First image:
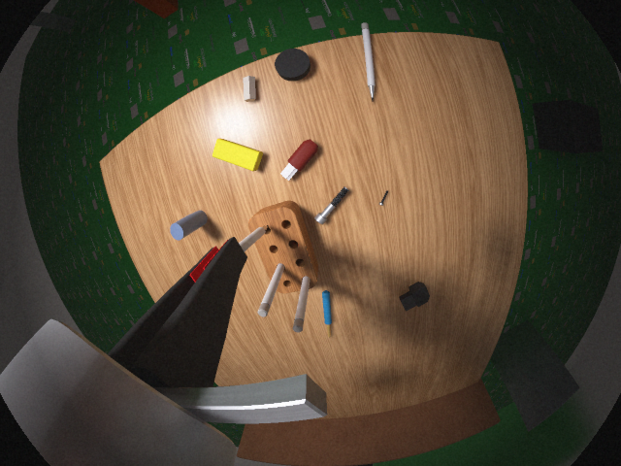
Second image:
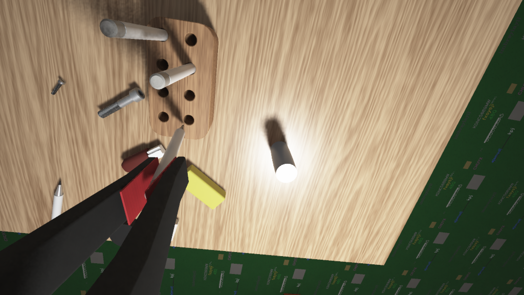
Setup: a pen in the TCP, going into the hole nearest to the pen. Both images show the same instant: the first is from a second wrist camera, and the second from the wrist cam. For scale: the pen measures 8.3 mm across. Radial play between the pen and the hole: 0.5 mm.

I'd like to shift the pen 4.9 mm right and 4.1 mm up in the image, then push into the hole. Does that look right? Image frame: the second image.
Not yet. Tilt the pen's back end 5 deg left and 4 deg up in the image, pivoting on its leading end. Then make that move, and guide it straight in.
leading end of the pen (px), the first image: (268, 225)
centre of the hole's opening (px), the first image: (266, 230)
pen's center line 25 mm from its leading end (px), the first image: (258, 233)
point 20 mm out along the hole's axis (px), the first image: (260, 237)
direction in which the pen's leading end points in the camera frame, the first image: [0.18, -0.32, 0.93]
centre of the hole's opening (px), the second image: (188, 120)
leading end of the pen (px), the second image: (183, 125)
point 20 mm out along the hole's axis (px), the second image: (183, 127)
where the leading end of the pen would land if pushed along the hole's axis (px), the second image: (183, 124)
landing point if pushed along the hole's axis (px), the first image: (268, 225)

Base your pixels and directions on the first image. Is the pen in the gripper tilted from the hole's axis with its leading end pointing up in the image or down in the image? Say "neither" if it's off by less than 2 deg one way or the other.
neither
